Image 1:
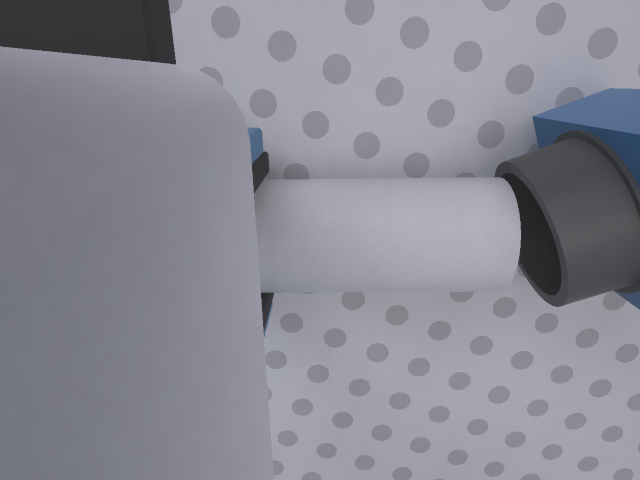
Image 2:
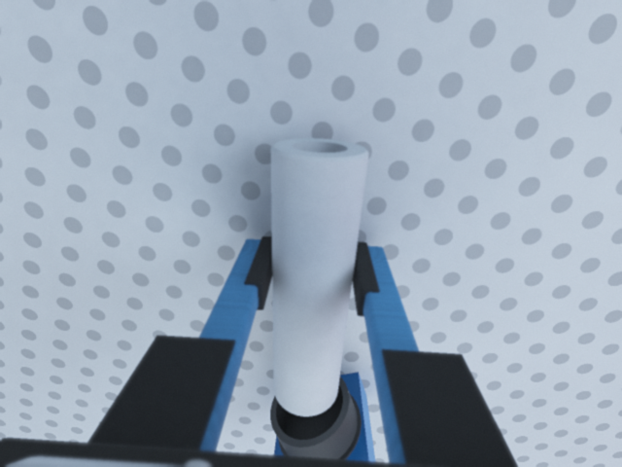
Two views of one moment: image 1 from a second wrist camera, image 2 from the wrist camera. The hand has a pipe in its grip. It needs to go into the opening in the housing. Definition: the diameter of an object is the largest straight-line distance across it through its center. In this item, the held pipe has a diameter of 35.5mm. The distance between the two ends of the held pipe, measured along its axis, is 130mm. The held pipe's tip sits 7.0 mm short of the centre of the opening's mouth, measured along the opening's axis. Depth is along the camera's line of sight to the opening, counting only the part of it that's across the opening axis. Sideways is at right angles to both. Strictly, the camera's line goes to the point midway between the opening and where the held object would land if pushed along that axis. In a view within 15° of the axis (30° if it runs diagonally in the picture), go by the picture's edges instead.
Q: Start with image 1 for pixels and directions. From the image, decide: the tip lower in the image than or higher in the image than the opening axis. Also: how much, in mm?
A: 2.7 mm higher

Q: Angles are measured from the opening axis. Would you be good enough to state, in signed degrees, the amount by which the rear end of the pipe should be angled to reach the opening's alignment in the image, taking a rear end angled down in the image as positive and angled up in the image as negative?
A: +18°

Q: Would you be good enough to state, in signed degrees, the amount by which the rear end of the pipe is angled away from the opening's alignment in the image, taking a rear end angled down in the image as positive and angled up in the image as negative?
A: -18°

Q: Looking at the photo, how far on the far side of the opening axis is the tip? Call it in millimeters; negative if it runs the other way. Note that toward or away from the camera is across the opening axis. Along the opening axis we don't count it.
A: 5.2

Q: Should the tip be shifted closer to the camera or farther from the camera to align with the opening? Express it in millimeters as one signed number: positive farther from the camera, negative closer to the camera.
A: -5.2

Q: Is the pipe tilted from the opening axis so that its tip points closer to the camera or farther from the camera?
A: Farther

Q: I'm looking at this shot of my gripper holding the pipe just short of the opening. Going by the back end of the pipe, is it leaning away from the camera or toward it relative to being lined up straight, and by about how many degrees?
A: Toward the camera, 8°

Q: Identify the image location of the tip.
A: (496, 234)

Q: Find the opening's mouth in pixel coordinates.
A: (526, 233)

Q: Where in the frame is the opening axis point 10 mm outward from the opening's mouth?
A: (493, 244)

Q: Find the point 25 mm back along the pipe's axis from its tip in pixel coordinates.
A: (415, 235)

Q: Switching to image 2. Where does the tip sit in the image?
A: (305, 384)

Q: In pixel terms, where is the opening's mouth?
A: (308, 402)

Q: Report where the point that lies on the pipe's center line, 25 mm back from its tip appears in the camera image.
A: (307, 352)

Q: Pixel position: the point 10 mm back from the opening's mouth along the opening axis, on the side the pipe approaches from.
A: (303, 391)

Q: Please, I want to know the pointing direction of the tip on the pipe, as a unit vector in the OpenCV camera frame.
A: [-0.05, 0.89, 0.45]

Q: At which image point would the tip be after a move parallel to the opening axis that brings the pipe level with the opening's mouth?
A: (309, 392)

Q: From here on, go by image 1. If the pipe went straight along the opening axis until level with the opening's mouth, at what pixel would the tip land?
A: (518, 227)

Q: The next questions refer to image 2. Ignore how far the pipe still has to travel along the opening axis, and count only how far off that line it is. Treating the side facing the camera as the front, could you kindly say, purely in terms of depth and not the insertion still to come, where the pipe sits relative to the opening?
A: Behind it

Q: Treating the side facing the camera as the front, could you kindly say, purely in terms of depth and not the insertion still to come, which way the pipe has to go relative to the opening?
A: Toward the front
